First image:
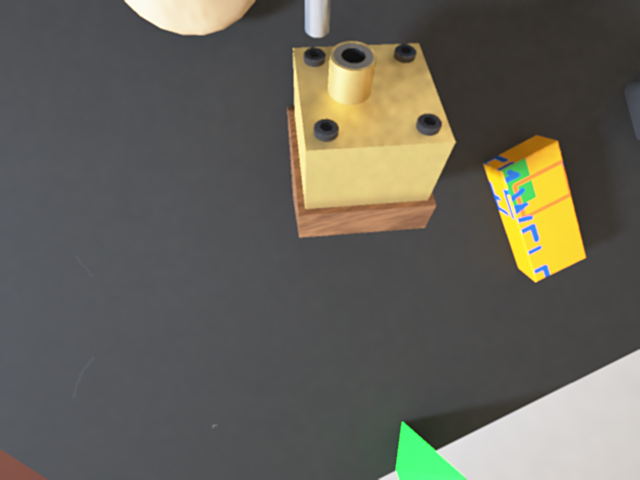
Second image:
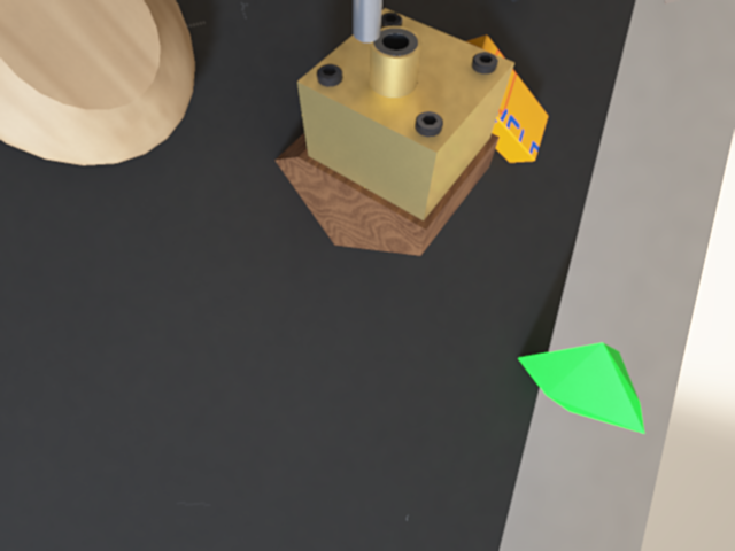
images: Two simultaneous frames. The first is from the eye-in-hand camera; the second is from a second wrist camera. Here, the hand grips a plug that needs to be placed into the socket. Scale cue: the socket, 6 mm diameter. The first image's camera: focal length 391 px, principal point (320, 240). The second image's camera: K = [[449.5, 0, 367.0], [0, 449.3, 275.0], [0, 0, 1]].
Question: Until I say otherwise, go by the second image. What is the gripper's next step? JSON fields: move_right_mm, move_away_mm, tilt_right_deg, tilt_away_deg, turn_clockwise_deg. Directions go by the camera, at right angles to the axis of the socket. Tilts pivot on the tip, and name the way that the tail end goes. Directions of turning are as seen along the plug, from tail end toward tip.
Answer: {"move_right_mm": 6.1, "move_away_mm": 6.5, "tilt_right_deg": -1, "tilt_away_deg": 1, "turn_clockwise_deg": 0}
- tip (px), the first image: (317, 32)
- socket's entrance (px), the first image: (353, 55)
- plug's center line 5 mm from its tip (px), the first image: (317, 11)
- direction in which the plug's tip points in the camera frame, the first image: [-0.03, 0.46, 0.89]
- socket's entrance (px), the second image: (395, 41)
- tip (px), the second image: (366, 37)
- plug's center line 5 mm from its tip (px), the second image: (367, 12)
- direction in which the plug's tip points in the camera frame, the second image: [-0.03, 0.46, 0.89]
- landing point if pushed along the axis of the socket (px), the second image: (366, 60)
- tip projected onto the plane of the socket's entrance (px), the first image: (316, 53)
